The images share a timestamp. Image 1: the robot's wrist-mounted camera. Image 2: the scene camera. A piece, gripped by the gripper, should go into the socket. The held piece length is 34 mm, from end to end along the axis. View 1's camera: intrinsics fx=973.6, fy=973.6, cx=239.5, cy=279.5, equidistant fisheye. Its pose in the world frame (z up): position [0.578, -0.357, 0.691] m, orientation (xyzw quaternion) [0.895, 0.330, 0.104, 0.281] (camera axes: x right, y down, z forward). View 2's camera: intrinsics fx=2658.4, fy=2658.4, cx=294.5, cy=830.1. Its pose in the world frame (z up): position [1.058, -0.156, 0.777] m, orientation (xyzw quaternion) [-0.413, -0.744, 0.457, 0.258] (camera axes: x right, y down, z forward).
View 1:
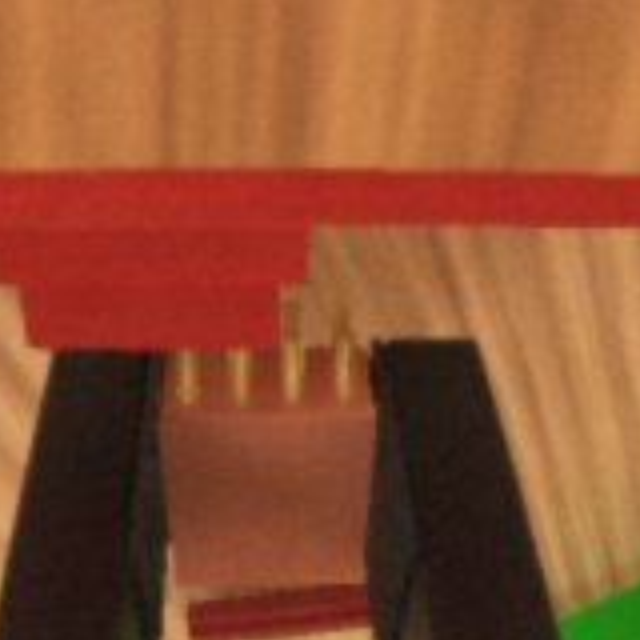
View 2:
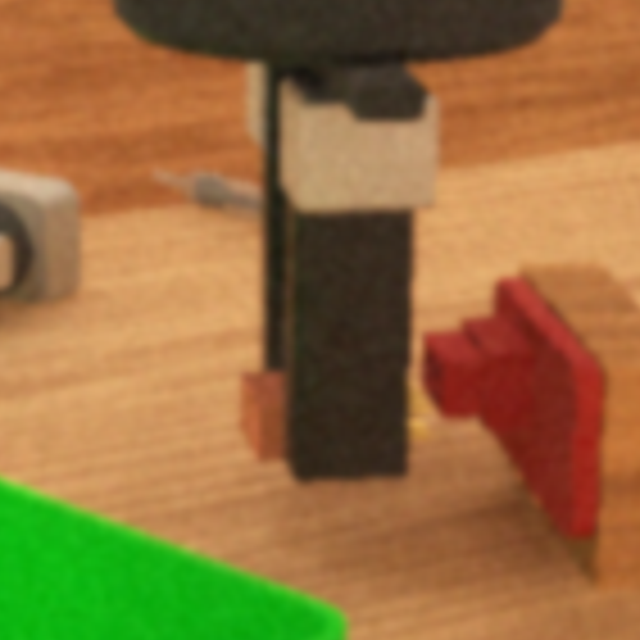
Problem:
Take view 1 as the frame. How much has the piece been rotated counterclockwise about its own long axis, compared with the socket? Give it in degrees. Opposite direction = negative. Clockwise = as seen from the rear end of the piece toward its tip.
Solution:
0.0

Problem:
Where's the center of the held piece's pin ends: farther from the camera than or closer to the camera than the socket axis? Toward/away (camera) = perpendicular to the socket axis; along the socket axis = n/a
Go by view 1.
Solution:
Farther

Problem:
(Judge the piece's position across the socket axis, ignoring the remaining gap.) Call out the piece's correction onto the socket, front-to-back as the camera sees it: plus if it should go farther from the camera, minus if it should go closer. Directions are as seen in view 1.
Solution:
-3.6 mm
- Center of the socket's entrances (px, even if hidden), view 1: (156, 312)
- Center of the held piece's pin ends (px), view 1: (265, 320)
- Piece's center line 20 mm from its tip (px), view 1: (266, 467)
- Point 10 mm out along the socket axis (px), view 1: (161, 394)
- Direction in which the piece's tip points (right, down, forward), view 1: [-0.02, -0.83, -0.56]
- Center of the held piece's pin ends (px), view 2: (420, 410)
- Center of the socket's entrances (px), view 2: (431, 375)
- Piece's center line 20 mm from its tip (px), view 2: (320, 414)
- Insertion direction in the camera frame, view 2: [0.99, -0.06, 0.14]
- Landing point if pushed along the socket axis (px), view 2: (440, 409)
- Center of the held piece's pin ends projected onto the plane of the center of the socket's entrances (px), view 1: (266, 286)

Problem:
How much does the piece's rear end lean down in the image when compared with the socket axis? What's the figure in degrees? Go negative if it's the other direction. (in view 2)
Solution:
-0.3

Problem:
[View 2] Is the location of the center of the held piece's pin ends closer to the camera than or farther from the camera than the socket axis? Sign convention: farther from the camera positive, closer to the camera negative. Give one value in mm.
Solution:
-8.3

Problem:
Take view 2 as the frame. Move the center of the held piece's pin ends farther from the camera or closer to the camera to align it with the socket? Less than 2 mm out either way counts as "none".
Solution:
Farther

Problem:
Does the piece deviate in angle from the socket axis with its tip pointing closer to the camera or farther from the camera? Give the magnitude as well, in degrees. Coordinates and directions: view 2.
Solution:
1.6° farther

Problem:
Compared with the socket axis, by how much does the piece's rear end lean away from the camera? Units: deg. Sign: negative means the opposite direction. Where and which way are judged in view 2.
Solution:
-1.6
